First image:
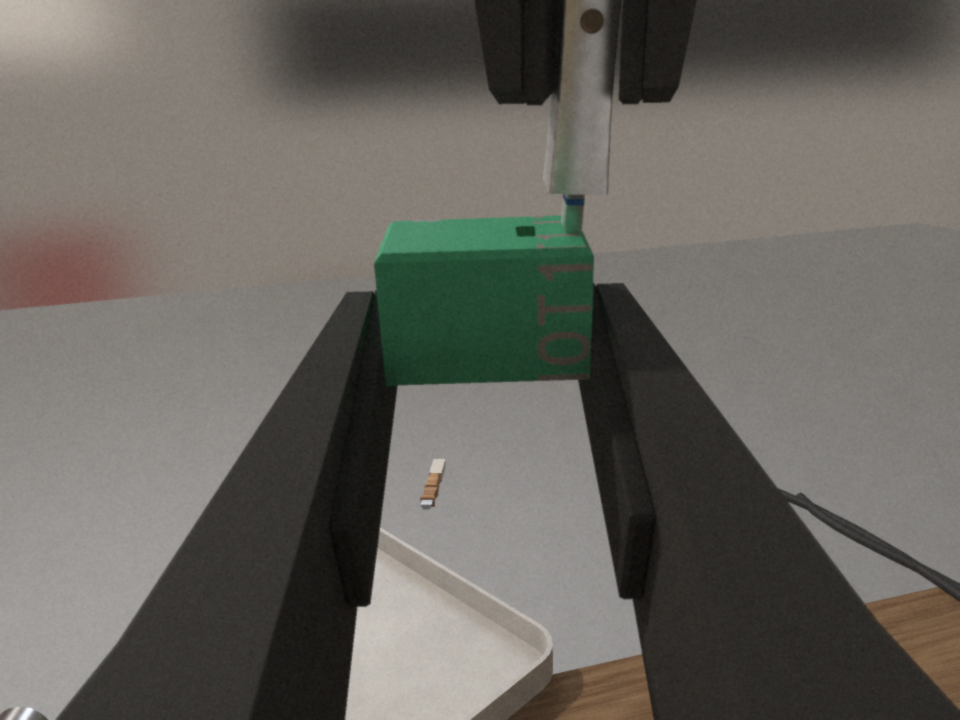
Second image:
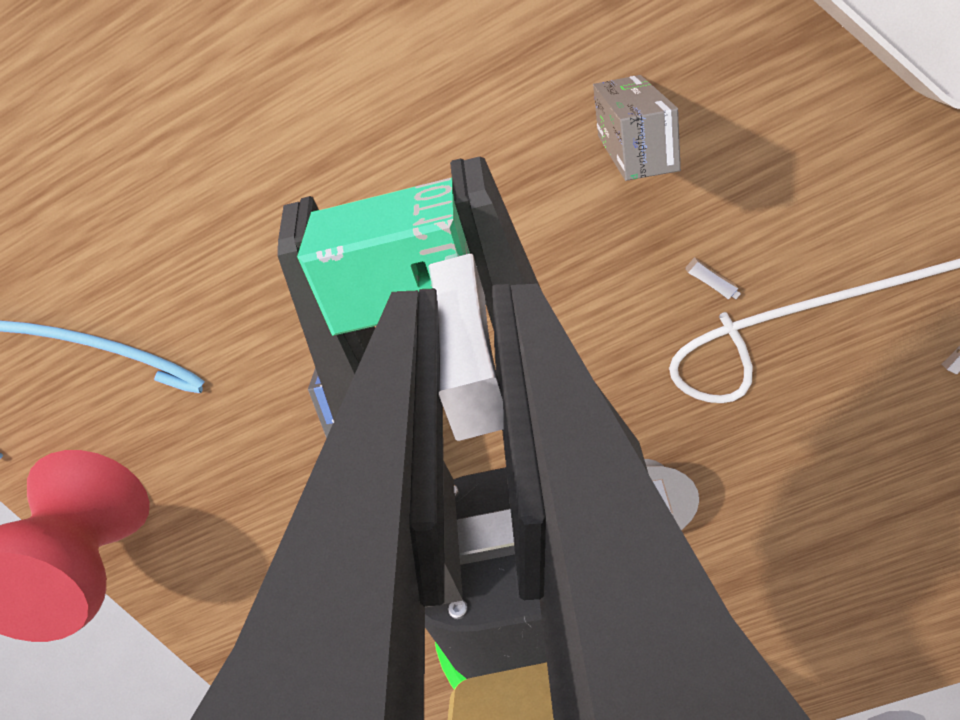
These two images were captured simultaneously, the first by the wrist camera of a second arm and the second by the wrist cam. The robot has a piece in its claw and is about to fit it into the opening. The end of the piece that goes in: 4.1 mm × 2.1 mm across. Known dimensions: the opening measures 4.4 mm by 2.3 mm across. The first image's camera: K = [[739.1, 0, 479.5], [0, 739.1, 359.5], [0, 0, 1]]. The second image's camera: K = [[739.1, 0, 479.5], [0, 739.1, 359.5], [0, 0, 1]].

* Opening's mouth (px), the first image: (526, 231)
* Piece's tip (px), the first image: (571, 227)
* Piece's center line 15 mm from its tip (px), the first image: (581, 93)
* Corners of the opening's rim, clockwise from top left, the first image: (515, 226), (534, 225), (537, 236), (517, 236)
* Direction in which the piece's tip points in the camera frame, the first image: [-0.02, 0.90, 0.44]
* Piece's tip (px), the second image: (454, 265)
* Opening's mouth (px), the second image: (421, 274)
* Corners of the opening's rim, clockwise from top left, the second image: (409, 264), (424, 260), (432, 284), (418, 288)
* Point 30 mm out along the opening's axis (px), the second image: (416, 401)
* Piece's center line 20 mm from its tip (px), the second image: (465, 340)
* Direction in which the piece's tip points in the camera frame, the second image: [-0.10, -0.59, 0.80]
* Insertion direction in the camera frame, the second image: [-0.05, -0.60, 0.80]
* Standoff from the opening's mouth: 0.2 mm
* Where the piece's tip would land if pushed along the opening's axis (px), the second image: (454, 265)
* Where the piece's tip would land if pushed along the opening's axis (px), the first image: (571, 229)
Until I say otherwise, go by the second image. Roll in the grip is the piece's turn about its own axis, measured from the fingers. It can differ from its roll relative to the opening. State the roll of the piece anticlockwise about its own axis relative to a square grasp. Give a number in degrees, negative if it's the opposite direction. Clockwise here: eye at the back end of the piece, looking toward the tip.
12
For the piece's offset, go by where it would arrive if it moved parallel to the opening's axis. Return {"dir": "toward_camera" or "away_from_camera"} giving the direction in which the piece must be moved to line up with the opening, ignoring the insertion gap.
{"dir": "away_from_camera"}
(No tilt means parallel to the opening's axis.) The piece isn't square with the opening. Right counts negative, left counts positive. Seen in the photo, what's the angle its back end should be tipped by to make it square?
3°
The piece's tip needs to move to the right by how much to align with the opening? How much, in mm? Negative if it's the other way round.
-5.1
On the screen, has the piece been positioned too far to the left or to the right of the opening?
It has been positioned too far to the right.
